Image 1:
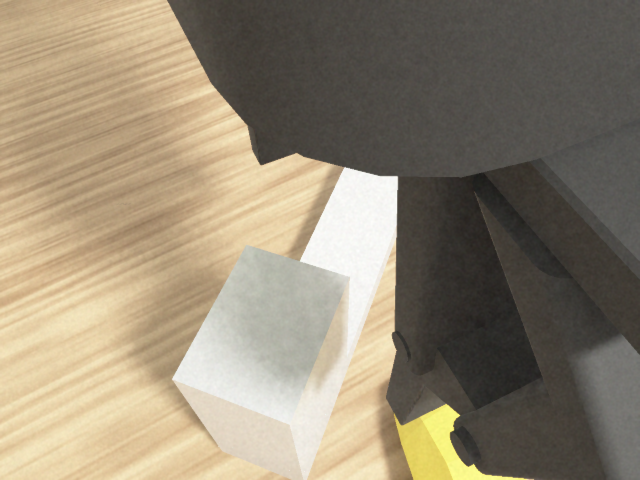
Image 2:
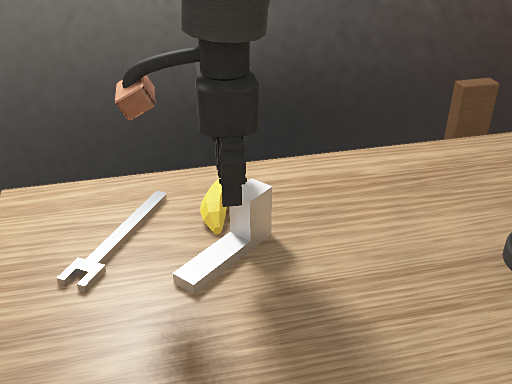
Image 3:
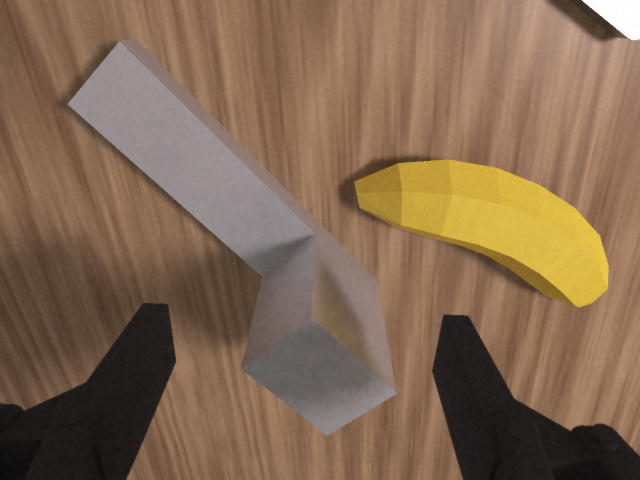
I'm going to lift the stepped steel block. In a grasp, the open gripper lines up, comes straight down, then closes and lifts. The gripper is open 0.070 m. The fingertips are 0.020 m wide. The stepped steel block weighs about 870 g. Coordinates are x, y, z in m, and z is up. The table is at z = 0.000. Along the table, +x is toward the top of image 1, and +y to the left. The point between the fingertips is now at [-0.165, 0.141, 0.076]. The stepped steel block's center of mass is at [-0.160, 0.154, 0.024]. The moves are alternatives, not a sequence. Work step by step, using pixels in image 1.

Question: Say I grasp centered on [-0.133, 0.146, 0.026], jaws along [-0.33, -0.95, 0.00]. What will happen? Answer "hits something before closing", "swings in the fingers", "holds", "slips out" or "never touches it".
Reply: Open fingertips: [237, 226] and [427, 278]
Their height above the table: 0.026 m
Way in: clear.
Between the pads: nothing. They close 0.013 m short of it.
Answer: never touches it

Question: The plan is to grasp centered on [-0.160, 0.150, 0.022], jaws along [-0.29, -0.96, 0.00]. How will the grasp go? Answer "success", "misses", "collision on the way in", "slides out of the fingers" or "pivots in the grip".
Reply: Open fingertips: [219, 300] and [423, 355]
Their height above the table: 0.022 m
Way in: clear.
The fingers overlap it by 0.043 m from their tips.
Width at the pads: 0.029 m
Once gripped, the pads press on it head-on.
Weight: about 870 g
Center of mass: [306, 325], 0.003 m horizontally from the middle of where it's gripped
The pads can hold that.
Answer: success

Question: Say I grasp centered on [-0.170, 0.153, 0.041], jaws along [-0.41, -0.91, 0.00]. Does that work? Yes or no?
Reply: Open fingertips: [201, 289] and [421, 378]
Their height above the table: 0.041 m
Way in: clear.
The fingers overlap it by 0.024 m from their tips.
Width at the pads: 0.030 m
Once gripped, the pads press on it head-on.
Weight: about 870 g
Center of mass: [306, 325], 0.007 m horizontally from the middle of where it's gripped
The pads can hold that.
Answer: Yes

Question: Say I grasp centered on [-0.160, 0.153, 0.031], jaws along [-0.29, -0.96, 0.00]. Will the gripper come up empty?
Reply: Open fingertips: [207, 289] and [419, 345]
Their height above the table: 0.031 m
Way in: clear.
The fingers overlap it by 0.035 m from their tips.
Width at the pads: 0.029 m
Once gripped, the pads press on it head-on.
Weight: about 870 g
Center of mass: [306, 325], 0.003 m horizontally from the middle of where it's gripped
The pads can hold that.
Answer: No.

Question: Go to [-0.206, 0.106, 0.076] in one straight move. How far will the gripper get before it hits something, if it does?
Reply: Path of the gripper's tip: [350, 249] to [534, 417]
Height above the table: 0.076 m to 0.076 m
Nothing is in the way.
Answer: All the way
